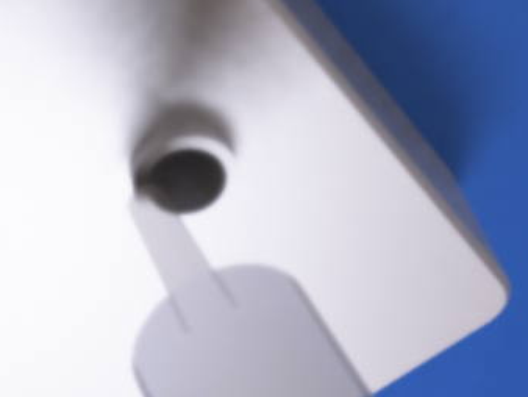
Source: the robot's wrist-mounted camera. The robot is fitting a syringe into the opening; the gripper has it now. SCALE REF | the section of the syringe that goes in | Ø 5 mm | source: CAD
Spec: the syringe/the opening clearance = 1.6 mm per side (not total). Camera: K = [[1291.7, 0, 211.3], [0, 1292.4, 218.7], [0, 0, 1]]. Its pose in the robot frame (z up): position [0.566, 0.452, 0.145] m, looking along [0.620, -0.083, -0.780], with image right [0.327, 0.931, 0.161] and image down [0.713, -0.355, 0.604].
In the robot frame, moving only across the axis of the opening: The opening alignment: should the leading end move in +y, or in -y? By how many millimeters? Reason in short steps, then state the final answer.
Move right ≈ 4.4 mm, along [0.18, 0.98, 0.00]
Move away from the camera ≈ -0.1 mm, along [0.98, -0.18, 0.00]
y: 4.4 × 0.98 + -0.1 × -0.18 = 4.3 mm
Answer: +y, 4.3 mm

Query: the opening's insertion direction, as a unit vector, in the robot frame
[0.00, 0.00, -1.00]

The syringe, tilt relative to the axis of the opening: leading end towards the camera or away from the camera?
towards

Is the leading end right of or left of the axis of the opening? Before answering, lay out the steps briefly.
Leading end at [146, 200], opening at [186, 182]
Gap along the axis ≈ 1.5 mm
Pushed straight in, it lands at [144, 192]
Its miss has a component of 43.6 px left
Scale that way ≈ 10.02 px/mm
Offset = 43.6 / 10.02 = 4.4 mm
Answer: left

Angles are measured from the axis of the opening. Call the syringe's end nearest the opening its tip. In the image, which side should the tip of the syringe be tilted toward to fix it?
Right

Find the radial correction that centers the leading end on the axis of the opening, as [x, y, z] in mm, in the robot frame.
[0.7, 4.3, 0.0]

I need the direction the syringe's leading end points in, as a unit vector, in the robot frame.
[-0.07, -0.18, -0.98]

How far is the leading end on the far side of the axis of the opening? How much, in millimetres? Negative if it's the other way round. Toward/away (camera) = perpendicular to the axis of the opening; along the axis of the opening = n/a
0.1

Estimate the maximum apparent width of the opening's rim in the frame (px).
82 px

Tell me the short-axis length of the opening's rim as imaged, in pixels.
66 px

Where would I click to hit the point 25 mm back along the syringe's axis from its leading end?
[238, 368]

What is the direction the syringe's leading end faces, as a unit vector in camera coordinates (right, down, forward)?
[-0.35, -0.58, 0.74]

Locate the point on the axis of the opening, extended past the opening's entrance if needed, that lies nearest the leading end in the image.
[188, 190]
